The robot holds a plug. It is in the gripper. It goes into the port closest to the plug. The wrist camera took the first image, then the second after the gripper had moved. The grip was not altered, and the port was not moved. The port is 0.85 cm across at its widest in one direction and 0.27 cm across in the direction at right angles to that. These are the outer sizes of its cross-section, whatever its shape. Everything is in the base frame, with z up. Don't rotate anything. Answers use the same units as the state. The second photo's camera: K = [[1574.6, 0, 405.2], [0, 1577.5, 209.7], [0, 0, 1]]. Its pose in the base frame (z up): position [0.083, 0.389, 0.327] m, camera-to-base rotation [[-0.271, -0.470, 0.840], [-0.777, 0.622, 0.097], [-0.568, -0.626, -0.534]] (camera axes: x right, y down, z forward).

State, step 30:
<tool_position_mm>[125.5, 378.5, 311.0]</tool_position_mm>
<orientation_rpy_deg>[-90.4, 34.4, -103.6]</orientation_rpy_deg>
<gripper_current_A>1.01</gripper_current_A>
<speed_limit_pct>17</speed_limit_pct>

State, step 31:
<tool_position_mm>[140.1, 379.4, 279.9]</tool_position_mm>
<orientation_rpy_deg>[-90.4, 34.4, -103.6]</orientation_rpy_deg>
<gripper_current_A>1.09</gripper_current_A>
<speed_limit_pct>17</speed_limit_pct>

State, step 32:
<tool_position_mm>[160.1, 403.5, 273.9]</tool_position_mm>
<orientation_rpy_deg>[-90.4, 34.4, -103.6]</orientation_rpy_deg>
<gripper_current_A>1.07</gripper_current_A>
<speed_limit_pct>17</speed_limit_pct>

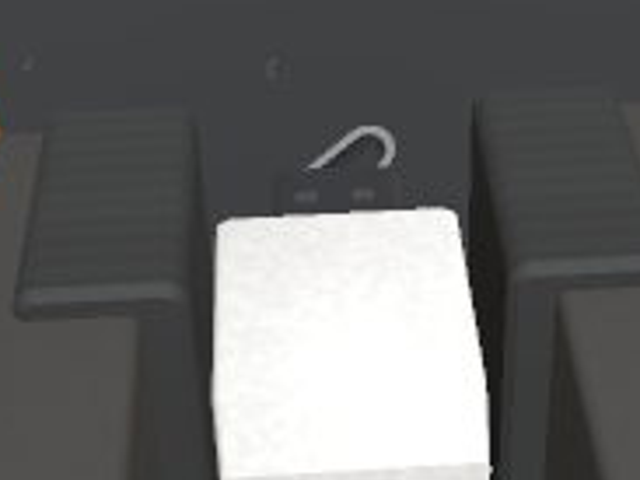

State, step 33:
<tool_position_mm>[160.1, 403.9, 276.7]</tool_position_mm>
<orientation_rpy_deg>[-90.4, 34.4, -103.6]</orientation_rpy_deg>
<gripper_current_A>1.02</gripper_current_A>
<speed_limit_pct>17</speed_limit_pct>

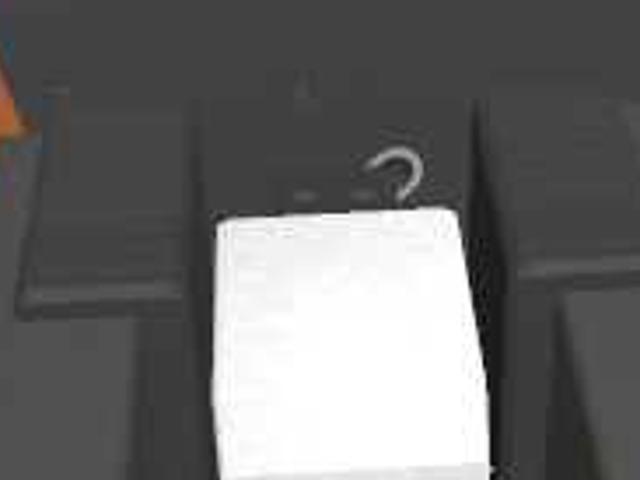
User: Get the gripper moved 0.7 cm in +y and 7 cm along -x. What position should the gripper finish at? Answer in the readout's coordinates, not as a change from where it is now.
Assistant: [90.1, 410.9, 276.7]
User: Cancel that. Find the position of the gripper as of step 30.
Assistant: [125.5, 378.5, 311.0]
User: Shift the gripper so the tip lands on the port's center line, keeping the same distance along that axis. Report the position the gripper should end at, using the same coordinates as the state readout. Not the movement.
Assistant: [160.1, 403.9, 271.5]
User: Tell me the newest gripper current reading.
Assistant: 1.02 A
